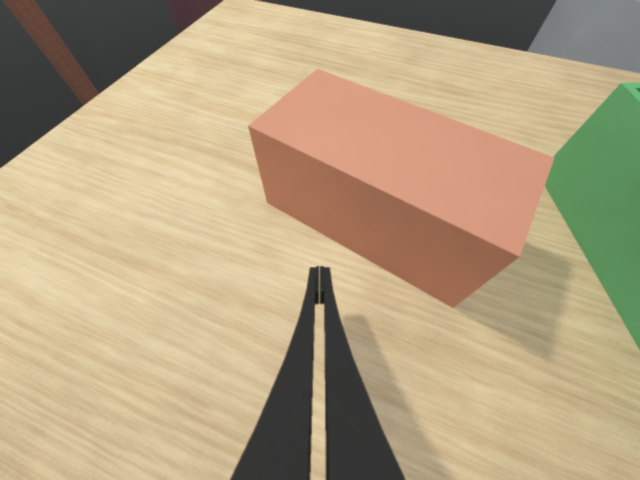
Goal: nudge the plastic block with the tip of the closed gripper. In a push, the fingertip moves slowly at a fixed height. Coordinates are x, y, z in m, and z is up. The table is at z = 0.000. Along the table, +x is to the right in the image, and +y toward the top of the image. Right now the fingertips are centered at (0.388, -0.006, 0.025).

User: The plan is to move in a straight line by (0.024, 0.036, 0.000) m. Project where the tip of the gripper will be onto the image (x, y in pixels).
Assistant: (372, 200)

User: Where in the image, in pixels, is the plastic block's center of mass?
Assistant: (383, 184)

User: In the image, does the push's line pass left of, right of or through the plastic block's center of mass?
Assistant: Through it

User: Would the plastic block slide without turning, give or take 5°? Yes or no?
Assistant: Yes

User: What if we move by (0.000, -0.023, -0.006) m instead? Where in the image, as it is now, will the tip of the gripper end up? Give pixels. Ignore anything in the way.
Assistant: (318, 336)

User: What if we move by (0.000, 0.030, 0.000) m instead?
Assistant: (319, 210)
